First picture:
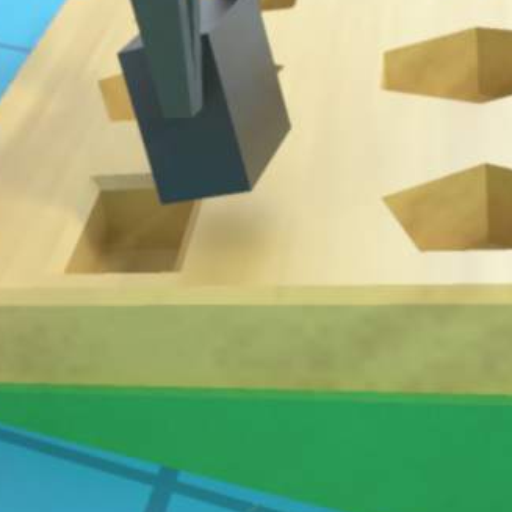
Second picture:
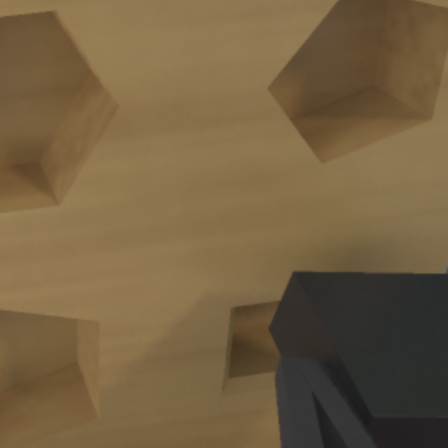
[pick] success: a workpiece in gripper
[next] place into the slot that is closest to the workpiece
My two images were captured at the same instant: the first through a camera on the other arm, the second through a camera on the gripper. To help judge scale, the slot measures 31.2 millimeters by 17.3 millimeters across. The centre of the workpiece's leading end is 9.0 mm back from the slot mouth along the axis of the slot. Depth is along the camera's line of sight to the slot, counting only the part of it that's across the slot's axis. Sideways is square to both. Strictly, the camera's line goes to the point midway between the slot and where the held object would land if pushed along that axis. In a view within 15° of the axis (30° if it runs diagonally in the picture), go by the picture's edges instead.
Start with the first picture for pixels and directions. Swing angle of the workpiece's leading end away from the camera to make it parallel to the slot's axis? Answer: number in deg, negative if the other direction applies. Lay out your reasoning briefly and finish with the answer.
Leading end at (228, 165)
10 mm back along its center line: (212, 106)
If it were straight, that would be at (221, 107)
The difference has a component of 3.5 px farther from the camera
At about 2.51 px/mm, that's 3.5 / 2.51 = 1.4 mm
Its tail end leans asin(1.4 / 10) = 8° that way, so its leading end points closer to the camera
Answer: 8

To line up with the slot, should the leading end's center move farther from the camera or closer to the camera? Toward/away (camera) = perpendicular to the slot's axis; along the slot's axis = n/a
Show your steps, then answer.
The first picture: leading end at (228, 165), slot at (131, 220)
The second picture: leading end at (364, 301), slot at (319, 339)
Let g be the gap along the axis, d the offset away from the first picture's camera, and s the offset to the right in the first picture
s ≈ 16.1 mm
In the first picture it looks 6.3 mm out along the axis: 0.89 g + 0.45 d - 0.02 s = 6.3
In the second picture it looks 9.4 mm across the axis (right is positive): -0.92 d + 0.39 s = 9.4
Solving: g = 9.2 mm, d = -3.4 mm
Answer: Farther

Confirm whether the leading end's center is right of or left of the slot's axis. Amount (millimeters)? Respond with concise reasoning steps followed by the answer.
Leading end at (228, 165), slot at (131, 220)
Gap along the axis ≈ 9.0 mm
Pushed straight in, it lands at (234, 216)
Its miss has a component of 102.9 px right
Scale that way ≈ 6.38 px/mm
Offset = 102.9 / 6.38 = 16.1 mm
Answer: Right, 16.1 mm

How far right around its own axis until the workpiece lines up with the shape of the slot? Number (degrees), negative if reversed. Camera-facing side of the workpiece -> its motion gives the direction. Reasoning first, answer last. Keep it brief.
Across its leading end, its midline runs from (186, 172) to (272, 158)
Matched to the slot, that would run from (185, 174) to (273, 156)
So it's rolled about 6° left
Answer: 6

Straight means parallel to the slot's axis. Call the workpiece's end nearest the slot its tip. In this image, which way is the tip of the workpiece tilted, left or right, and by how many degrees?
Right, 8 degrees

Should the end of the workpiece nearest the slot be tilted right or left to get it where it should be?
left
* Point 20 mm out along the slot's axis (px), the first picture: (114, 109)
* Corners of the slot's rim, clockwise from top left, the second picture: (241, 314), (409, 290), (392, 363), (232, 386)
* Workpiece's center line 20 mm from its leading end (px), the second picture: (436, 415)
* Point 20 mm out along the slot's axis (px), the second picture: (393, 430)
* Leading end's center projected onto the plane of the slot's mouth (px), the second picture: (331, 267)

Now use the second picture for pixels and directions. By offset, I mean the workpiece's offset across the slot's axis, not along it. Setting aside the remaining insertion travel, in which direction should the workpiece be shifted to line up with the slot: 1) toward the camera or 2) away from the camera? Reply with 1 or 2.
2
